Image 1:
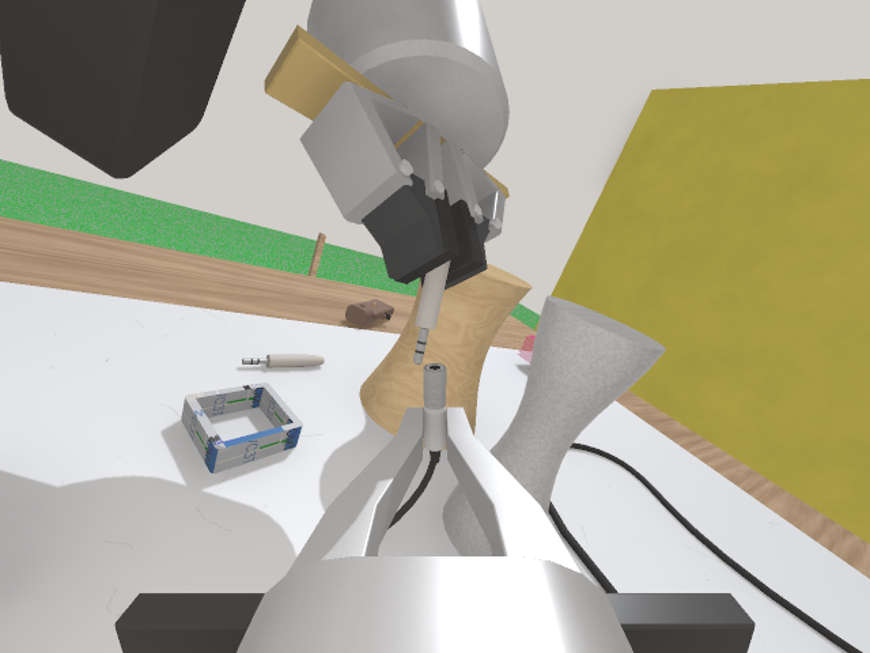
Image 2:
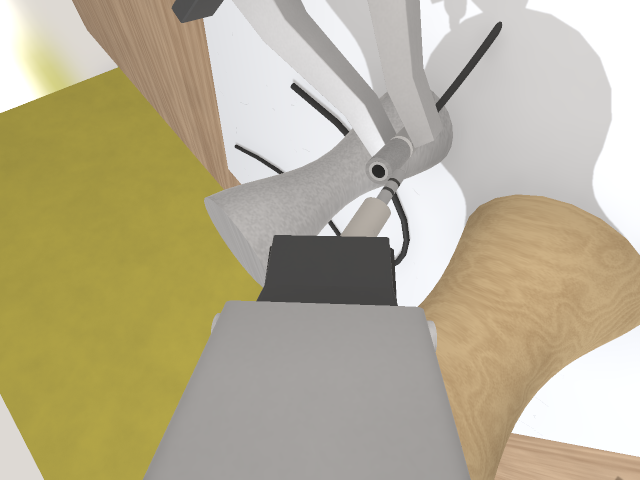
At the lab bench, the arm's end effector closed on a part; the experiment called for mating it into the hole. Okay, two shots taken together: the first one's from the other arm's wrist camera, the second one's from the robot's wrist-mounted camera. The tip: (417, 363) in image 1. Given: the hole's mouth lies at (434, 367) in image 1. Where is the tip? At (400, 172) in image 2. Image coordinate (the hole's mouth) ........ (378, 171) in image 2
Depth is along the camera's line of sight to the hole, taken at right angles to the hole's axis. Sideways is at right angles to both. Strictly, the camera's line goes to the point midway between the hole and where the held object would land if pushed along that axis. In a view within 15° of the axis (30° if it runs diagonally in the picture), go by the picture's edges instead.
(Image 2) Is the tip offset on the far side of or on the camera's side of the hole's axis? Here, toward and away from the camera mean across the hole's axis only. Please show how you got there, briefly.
Image 2: tip at (400, 172), hole at (378, 171)
Image 1: tip at (417, 363), hole at (434, 367)
Let g be the gap along the axis, d the offset away from image 2's camera, and s the offset to the right in image 2
s ≈ 5.0 mm
In image 2 it looks -4.0 mm out along the axis: 0.58 g + 0.81 d - 0.03 s = -4.0
In image 1 it looks 1.4 mm out along the axis: 0.92 g + 0.16 d + 0.36 s = 1.4
Solving: g = 0.4 mm, d = -5.1 mm
Answer: camera's side

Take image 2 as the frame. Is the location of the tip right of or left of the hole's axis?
right

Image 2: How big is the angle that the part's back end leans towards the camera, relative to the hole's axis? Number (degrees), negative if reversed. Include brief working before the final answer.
Tip at (400, 172)
20 mm back along its center line: (366, 224)
If it were straight, that would be at (370, 208)
The difference has a component of 17.4 px away from the camera
At about 3.02 px/mm, that's 17.4 / 3.02 = 5.8 mm
Its back end leans asin(5.8 / 20) = 17° that way, so its tip points towards the camera
Answer: -17

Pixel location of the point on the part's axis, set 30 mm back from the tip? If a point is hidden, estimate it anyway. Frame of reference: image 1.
(434, 285)

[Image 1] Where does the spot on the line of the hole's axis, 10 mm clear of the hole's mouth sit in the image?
(434, 341)

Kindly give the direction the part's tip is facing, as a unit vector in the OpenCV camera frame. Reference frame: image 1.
[-0.22, 0.97, 0.06]

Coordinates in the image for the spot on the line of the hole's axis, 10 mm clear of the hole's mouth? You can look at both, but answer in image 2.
(363, 187)

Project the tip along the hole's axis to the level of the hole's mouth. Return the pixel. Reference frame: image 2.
(401, 171)

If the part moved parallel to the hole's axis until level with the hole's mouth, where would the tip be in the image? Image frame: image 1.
(417, 365)

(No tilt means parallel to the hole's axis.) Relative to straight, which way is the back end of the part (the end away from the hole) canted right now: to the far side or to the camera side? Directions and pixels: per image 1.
Far side

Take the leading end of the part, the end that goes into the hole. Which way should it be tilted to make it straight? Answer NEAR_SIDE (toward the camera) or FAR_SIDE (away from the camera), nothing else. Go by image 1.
FAR_SIDE
